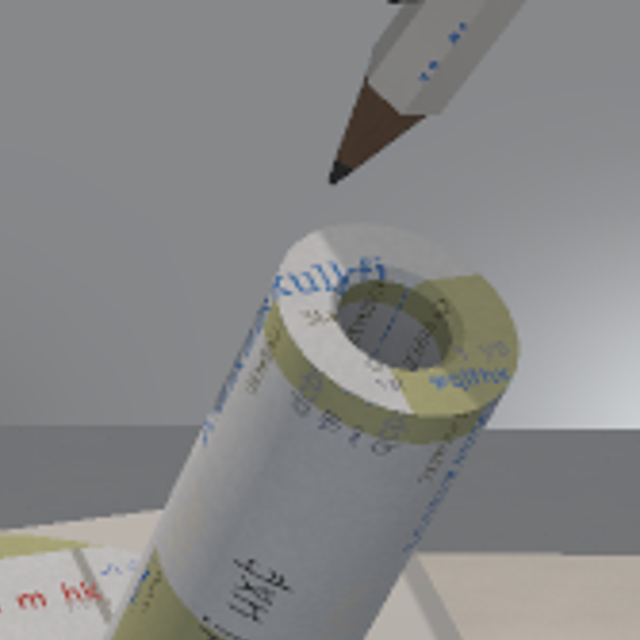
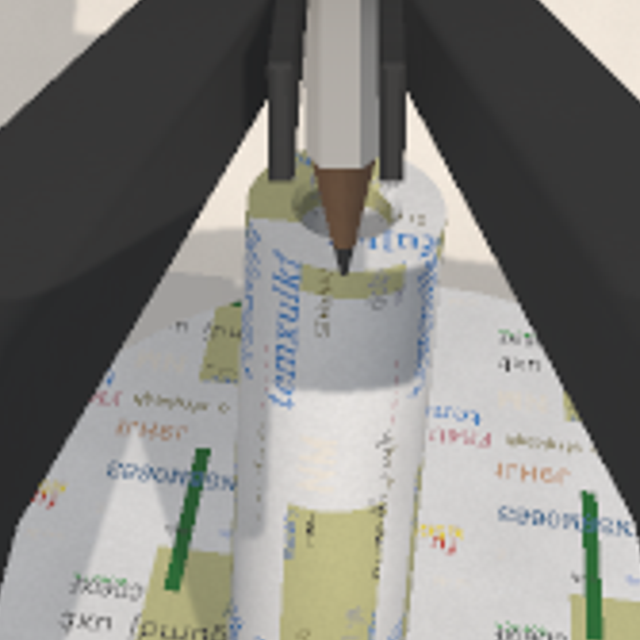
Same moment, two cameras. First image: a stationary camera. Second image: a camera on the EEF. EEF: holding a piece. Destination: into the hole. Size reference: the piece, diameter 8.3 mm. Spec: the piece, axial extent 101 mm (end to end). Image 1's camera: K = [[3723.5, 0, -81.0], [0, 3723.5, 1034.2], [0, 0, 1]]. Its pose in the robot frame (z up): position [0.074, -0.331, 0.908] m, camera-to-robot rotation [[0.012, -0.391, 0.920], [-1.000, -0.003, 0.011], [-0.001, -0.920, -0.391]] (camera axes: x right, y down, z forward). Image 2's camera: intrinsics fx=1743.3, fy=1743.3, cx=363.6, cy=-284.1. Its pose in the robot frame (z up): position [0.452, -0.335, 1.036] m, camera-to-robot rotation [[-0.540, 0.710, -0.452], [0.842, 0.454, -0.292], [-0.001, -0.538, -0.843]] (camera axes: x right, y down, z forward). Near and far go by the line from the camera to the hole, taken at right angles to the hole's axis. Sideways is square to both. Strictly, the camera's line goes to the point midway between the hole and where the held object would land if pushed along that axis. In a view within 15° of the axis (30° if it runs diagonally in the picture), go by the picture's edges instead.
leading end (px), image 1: x=332, y=181
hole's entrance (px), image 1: x=398, y=318
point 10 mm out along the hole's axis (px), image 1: x=440, y=238
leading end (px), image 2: x=344, y=273
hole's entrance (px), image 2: x=346, y=205
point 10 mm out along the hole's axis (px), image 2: x=351, y=131
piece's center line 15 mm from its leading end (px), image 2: x=343, y=143
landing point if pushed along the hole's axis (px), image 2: x=342, y=290
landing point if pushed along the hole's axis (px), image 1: x=323, y=199
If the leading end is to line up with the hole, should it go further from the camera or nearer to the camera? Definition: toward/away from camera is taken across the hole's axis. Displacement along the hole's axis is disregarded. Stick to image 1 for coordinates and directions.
nearer
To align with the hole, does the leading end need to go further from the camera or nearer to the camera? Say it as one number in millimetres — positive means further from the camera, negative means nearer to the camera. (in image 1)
-10
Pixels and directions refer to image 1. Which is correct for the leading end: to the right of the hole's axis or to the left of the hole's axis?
left
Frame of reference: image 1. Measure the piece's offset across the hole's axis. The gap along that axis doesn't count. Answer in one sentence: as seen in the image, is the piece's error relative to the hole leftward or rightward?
Its error is leftward.
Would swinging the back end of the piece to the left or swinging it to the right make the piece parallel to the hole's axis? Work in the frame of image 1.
left
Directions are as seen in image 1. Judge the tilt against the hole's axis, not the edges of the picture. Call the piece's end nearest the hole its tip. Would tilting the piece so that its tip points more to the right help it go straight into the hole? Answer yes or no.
yes
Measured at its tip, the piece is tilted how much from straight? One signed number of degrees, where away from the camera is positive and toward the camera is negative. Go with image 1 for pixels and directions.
+2.8°
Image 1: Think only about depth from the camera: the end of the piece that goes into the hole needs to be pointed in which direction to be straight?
Toward the camera
